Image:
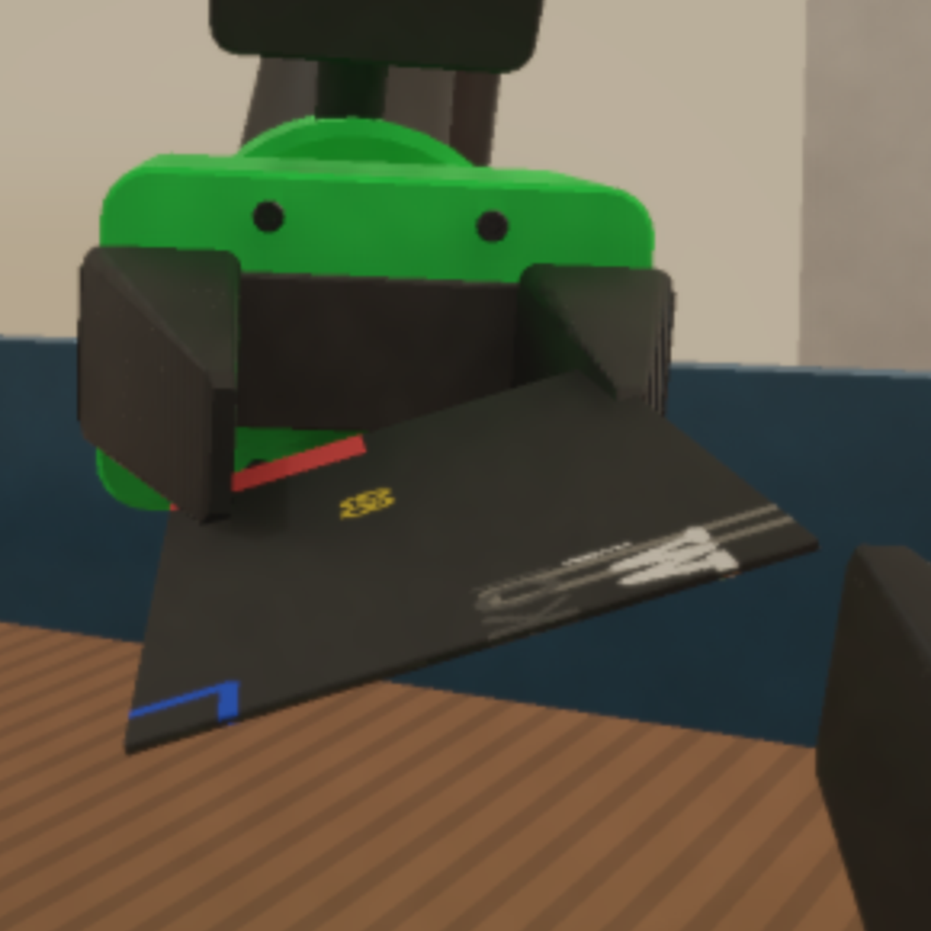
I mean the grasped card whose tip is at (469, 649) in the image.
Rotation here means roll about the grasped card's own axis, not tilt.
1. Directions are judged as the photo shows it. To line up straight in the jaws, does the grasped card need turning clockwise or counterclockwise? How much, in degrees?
Clockwise, 19 deg

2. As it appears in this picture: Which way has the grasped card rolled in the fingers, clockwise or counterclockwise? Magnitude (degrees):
Counterclockwise, 19 deg

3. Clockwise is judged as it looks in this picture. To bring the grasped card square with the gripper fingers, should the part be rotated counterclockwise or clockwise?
Clockwise
